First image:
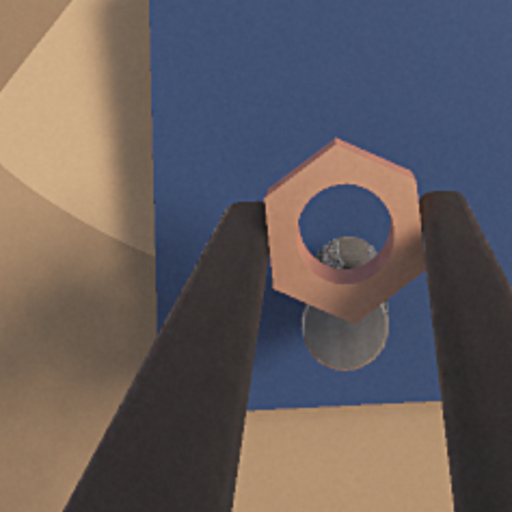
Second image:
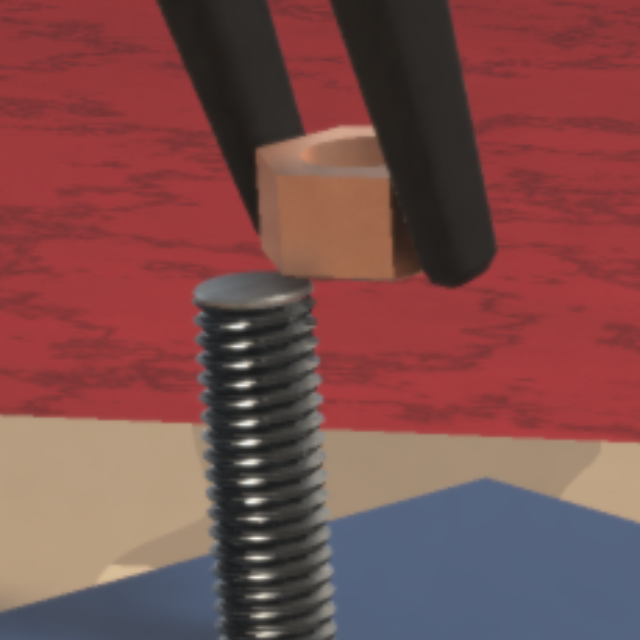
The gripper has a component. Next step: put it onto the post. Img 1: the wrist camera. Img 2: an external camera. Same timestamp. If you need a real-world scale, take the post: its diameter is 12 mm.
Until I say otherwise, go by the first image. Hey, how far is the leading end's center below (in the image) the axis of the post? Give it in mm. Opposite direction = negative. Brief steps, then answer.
Leading end at (344, 221), post at (344, 326)
Gap along the axis ≈ 0.4 mm
Pushed straight on, it lands at (344, 221)
Its miss has a component of 105.4 px up in the image
Scale that way ≈ 7.7 px/mm
Offset = 105.4 / 7.7 = 13.7 mm
Final answer: -13.7
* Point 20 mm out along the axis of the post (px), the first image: (342, 367)
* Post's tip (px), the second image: (253, 285)
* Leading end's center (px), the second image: (370, 254)
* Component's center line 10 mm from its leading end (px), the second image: (365, 153)
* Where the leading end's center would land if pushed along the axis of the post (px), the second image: (370, 258)
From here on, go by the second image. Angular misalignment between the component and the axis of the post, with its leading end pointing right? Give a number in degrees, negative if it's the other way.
-1
